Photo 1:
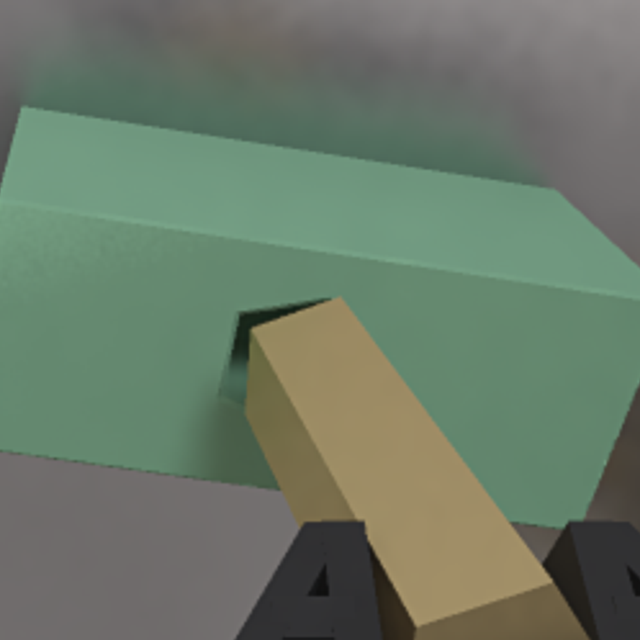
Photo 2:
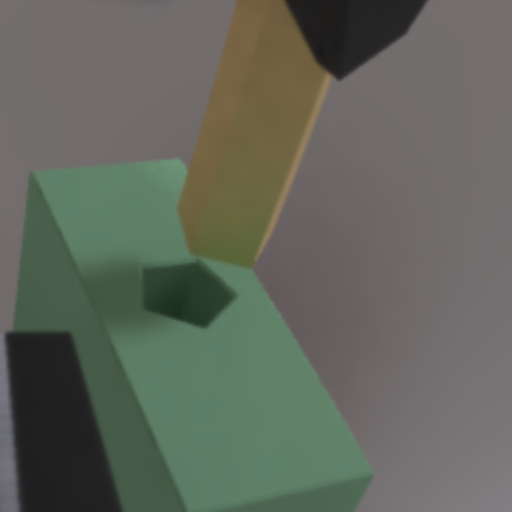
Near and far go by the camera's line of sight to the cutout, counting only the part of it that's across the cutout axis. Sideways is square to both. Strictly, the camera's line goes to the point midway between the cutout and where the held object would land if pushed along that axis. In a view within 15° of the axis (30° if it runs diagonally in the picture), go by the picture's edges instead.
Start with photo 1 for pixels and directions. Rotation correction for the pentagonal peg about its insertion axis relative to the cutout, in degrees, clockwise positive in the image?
+9

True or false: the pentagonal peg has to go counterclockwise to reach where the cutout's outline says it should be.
False.

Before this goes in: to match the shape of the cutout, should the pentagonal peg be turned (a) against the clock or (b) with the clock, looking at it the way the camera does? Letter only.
b

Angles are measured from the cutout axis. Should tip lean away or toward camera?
away

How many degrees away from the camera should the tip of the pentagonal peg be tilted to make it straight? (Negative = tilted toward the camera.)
4°

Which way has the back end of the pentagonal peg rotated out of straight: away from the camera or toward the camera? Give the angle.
Away from the camera, 4°

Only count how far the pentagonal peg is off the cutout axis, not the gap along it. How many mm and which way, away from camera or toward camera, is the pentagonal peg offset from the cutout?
3.8 mm toward the camera.

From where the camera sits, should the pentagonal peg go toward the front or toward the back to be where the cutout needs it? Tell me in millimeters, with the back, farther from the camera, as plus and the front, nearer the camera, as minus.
+3.8 mm

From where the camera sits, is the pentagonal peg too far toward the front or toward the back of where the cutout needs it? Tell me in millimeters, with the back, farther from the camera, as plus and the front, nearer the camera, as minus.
-3.8 mm

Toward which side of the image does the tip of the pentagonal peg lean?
Left

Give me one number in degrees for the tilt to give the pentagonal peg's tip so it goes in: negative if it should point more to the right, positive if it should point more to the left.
-6°

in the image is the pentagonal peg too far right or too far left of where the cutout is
too far right
